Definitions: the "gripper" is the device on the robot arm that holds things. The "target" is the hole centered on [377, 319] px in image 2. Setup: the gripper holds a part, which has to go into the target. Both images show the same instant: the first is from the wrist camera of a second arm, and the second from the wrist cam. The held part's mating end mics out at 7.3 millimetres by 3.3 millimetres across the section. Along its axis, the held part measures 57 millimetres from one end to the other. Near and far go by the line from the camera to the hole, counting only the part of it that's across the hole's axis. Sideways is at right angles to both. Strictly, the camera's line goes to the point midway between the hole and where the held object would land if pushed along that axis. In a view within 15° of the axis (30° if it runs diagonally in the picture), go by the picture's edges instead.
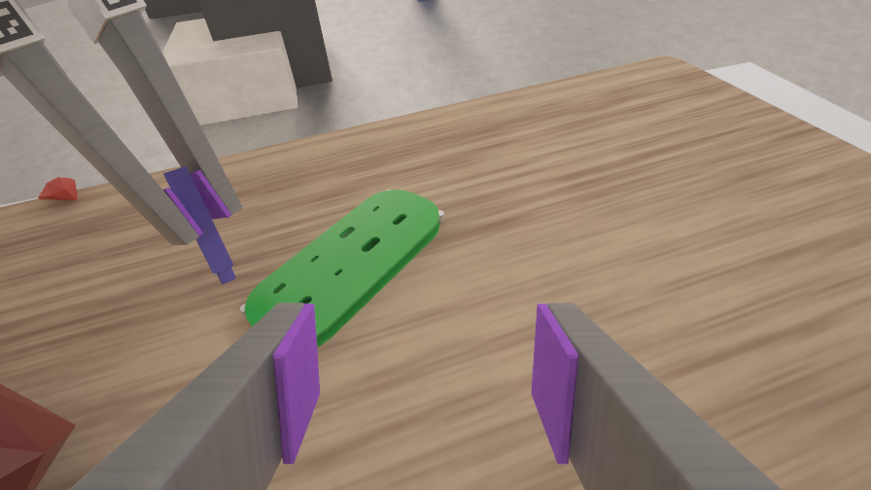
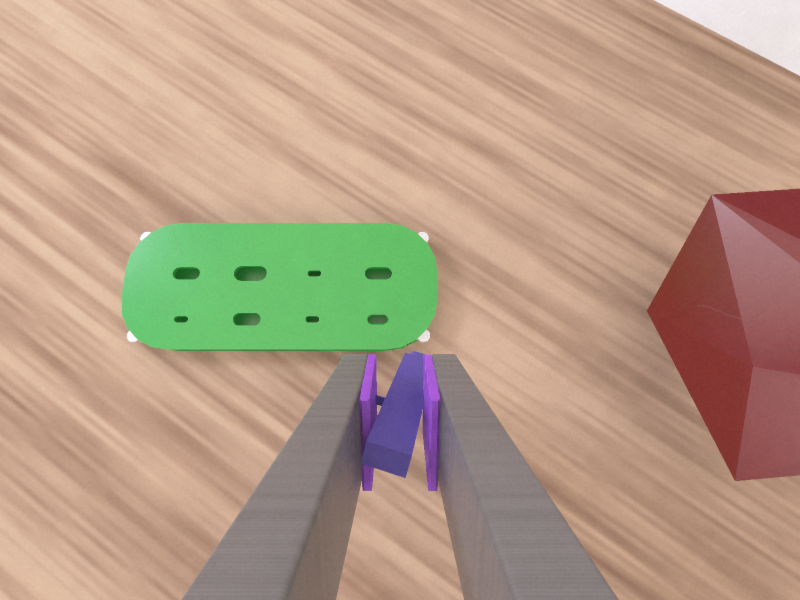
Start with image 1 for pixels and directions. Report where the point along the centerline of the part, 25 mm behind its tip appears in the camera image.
(206, 234)
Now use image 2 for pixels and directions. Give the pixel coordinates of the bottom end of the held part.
(419, 356)
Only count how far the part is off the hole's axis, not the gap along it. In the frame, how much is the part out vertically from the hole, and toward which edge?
14.8 mm, toward the bottom edge
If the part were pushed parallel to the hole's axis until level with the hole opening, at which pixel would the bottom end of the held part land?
(418, 358)
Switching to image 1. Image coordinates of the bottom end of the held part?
(229, 281)
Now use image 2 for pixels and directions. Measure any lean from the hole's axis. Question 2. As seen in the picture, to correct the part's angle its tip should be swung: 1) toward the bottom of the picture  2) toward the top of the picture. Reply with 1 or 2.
1
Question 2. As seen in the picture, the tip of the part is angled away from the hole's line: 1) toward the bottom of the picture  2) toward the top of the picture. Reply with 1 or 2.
2
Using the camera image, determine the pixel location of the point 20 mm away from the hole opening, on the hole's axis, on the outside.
(374, 309)
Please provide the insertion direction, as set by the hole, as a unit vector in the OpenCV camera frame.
[0.00, 0.20, 0.98]
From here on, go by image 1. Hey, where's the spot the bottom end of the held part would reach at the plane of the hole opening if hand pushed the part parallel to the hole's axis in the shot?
(236, 294)
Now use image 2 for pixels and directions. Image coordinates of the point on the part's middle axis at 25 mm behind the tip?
(409, 389)
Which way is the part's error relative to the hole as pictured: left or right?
Right
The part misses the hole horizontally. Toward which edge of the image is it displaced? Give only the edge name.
right
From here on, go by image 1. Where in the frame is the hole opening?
(278, 287)
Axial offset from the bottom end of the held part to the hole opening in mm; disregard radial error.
10.3 mm
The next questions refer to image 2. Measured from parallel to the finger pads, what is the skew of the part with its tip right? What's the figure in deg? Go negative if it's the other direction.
10
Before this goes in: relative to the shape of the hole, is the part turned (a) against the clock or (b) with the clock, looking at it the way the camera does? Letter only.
b
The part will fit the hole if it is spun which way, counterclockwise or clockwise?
counterclockwise
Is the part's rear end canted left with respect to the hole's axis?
yes
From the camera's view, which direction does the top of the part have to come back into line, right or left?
Right
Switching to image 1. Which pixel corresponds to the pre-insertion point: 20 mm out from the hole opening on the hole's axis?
(266, 260)
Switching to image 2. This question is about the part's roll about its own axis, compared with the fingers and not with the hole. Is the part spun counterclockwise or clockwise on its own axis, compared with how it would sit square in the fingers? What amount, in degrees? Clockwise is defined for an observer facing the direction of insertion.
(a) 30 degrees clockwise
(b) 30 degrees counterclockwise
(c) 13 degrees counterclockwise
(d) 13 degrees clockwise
d
